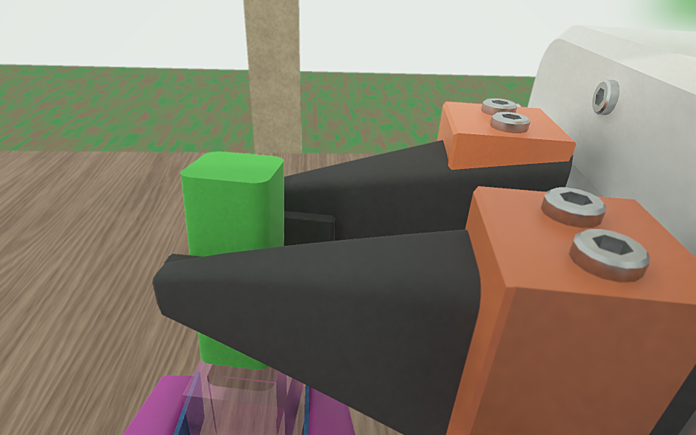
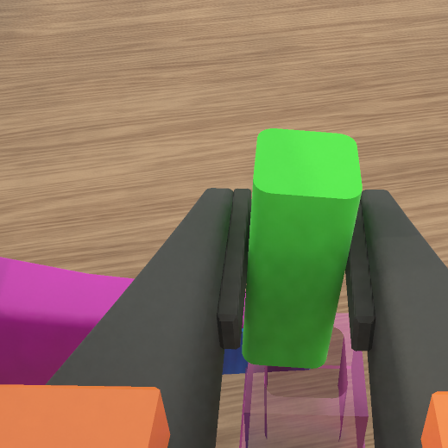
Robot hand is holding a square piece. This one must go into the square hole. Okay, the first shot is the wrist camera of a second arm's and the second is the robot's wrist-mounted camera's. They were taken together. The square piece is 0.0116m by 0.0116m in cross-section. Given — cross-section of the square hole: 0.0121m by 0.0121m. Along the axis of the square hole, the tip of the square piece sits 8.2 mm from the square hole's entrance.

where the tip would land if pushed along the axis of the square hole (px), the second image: (284, 363)
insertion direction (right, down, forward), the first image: [-0.05, 0.87, 0.49]
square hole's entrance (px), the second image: (305, 359)

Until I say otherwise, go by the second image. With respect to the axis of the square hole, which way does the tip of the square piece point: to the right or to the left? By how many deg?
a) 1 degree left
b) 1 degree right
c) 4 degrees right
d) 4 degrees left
d

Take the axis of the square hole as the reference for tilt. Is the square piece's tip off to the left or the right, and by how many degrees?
The left, 4°

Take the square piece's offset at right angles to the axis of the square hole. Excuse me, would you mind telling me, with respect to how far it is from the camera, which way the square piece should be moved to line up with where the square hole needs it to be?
Farther from the camera

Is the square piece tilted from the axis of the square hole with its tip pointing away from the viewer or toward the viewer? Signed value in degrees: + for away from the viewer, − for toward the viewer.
0
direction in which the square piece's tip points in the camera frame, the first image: [-0.06, 0.90, 0.43]
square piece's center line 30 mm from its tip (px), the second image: (307, 164)
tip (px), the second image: (285, 329)
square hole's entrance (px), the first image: (248, 361)
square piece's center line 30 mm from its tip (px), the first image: (235, 169)
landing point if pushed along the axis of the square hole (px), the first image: (247, 375)
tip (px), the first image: (244, 341)
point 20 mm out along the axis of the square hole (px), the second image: (311, 268)

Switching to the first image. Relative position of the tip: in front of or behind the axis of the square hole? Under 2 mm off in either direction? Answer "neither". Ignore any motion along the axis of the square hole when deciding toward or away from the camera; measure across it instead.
in front

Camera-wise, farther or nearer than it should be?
Nearer
